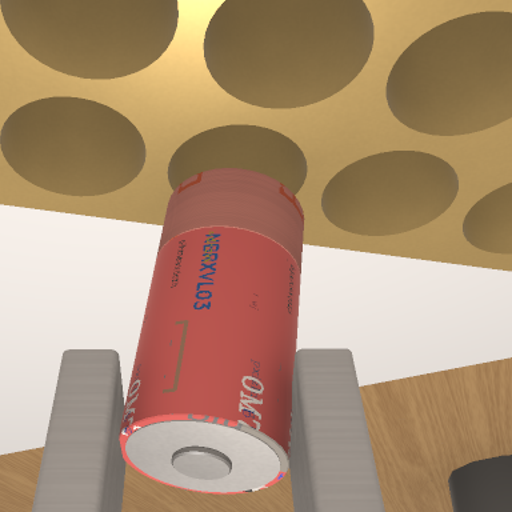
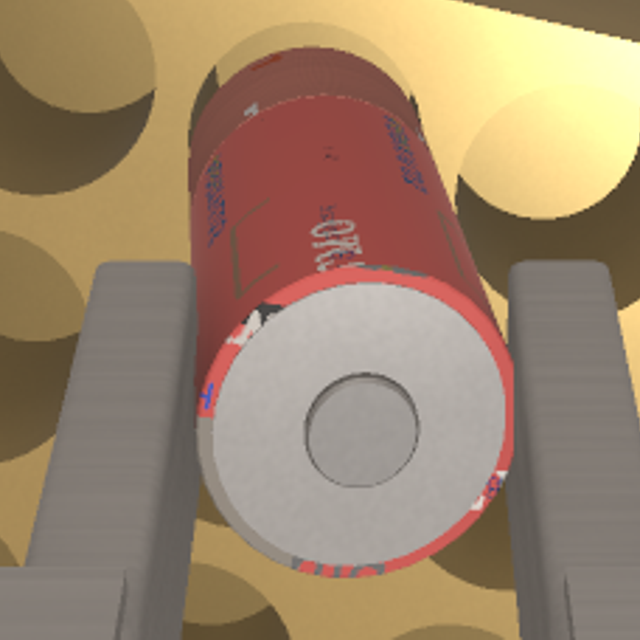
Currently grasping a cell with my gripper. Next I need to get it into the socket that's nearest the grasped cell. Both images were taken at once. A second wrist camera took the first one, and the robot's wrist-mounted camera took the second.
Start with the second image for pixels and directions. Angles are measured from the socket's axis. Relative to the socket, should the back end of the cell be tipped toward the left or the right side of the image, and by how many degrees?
Toward the left side, 8 degrees
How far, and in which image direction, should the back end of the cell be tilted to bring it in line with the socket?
8° to the left
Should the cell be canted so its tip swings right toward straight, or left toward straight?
Right
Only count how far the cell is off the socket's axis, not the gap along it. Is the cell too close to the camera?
Yes.
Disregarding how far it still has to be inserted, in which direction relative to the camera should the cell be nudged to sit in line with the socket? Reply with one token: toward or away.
away
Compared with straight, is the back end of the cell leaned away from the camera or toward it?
Away from the camera
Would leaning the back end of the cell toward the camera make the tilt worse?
No
